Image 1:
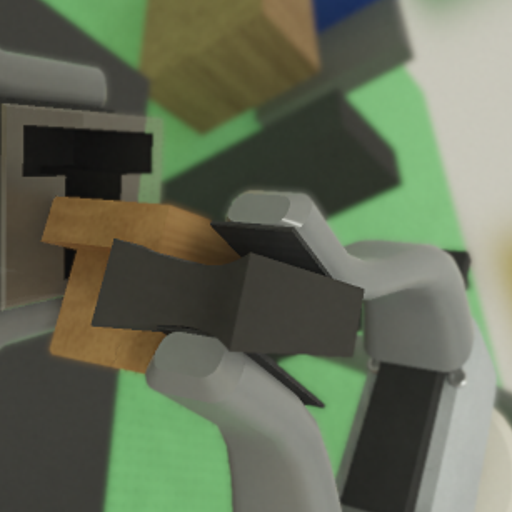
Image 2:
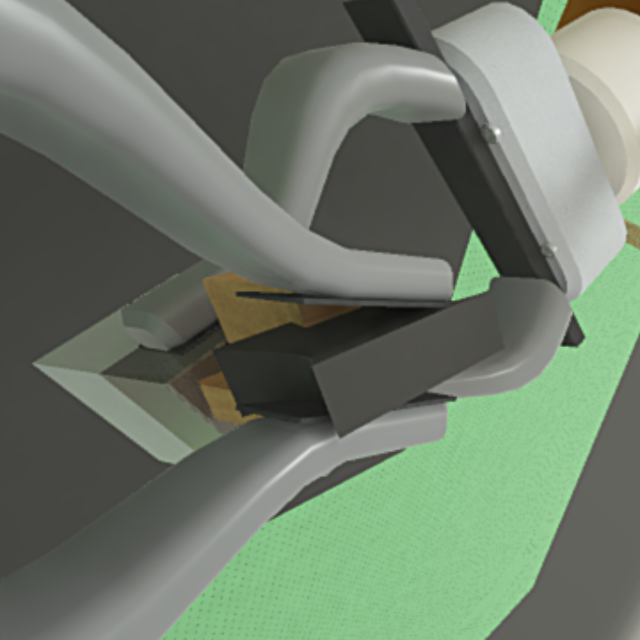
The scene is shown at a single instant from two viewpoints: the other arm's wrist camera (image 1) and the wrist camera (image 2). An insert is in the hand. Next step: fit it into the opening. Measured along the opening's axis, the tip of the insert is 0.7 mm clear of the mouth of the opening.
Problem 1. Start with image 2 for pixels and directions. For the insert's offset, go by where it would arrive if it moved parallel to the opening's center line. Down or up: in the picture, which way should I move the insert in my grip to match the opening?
down
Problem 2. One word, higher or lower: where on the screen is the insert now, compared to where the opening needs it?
higher
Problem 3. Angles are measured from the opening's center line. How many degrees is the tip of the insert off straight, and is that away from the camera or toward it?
2°, toward the camera
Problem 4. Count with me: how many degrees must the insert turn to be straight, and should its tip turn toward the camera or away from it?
2 degrees, away from the camera.
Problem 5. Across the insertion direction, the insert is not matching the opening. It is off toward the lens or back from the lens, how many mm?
Toward the lens, 9.4 mm.
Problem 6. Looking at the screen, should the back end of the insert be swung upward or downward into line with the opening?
upward
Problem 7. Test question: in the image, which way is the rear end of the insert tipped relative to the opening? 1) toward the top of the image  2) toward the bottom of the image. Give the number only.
2
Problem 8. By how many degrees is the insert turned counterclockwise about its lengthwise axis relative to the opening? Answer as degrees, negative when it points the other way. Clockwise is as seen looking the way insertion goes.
-19
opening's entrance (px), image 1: (94, 202)
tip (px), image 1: (93, 282)
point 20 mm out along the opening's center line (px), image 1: (194, 216)
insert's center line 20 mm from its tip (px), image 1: (193, 297)
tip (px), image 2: (255, 331)
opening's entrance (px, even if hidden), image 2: (299, 384)
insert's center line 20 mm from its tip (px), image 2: (334, 342)
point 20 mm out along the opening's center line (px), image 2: (372, 394)
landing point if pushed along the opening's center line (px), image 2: (253, 331)
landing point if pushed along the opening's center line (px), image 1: (90, 281)
